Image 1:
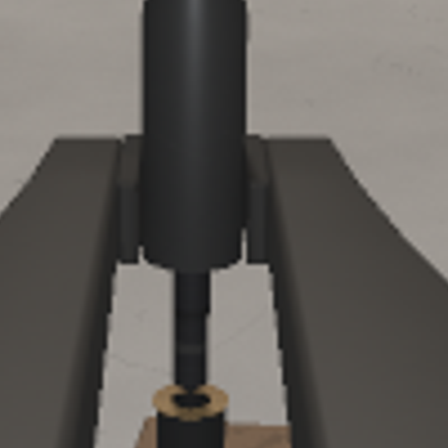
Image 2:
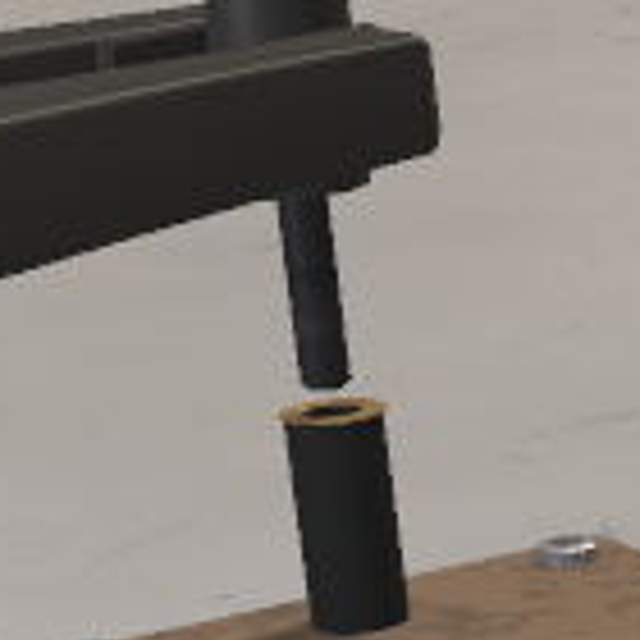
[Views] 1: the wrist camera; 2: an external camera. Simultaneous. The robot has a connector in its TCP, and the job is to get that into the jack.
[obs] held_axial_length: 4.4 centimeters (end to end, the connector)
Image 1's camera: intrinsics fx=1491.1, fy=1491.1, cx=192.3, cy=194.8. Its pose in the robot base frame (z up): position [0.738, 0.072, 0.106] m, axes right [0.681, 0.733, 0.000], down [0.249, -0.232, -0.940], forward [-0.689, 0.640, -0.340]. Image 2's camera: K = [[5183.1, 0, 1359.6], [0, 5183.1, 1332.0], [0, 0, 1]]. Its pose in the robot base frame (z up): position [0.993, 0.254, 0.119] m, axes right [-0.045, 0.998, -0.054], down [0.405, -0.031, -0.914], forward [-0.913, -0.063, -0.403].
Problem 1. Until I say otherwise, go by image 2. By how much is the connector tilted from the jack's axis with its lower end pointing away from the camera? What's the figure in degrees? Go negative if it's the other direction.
1
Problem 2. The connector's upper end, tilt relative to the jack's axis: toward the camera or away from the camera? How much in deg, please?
toward, 1°
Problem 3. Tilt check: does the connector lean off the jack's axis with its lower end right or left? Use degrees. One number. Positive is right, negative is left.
0
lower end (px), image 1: (190, 385)
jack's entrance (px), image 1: (190, 399)
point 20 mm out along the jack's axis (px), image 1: (190, 210)
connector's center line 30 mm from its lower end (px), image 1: (193, 91)
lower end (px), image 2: (326, 387)
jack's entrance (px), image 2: (332, 411)
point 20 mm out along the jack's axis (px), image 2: (293, 121)
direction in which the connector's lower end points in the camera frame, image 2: [0.05, 0.91, 0.41]
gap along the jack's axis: 1.7 mm
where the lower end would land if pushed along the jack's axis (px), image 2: (330, 412)
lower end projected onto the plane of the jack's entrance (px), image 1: (190, 400)
